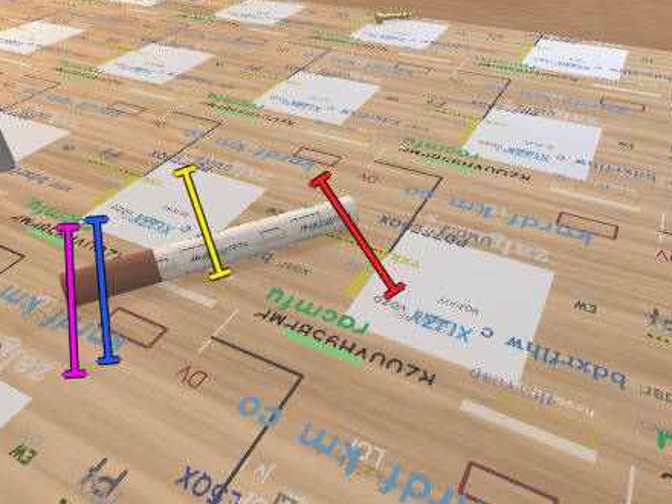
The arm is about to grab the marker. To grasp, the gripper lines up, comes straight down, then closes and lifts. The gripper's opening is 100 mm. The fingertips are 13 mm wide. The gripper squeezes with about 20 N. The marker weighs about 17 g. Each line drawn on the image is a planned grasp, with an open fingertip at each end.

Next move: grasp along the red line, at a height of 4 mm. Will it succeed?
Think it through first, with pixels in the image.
Open fingertips: [320, 179] and [394, 290]
Way in: clear.
The fingers overlap it by 12 mm from their tips.
Width at the pads: 15 mm
Once gripped, the pads press on it head-on.
Weight: about 17 g
Center of mass: [219, 247], 67 mm horizontally from the middle of where it's gripped
The pads can hold that.
Answer: Yes.
